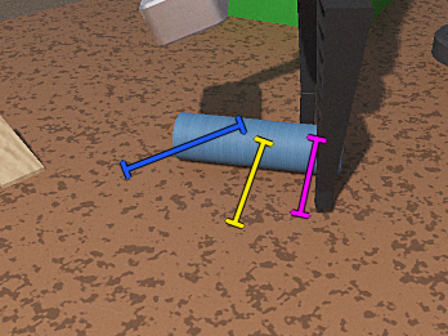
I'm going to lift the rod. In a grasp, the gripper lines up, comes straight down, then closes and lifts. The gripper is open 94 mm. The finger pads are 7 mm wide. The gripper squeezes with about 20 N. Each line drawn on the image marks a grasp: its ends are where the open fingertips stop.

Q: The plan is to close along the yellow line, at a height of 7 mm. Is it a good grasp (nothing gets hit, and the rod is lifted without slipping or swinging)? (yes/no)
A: yes
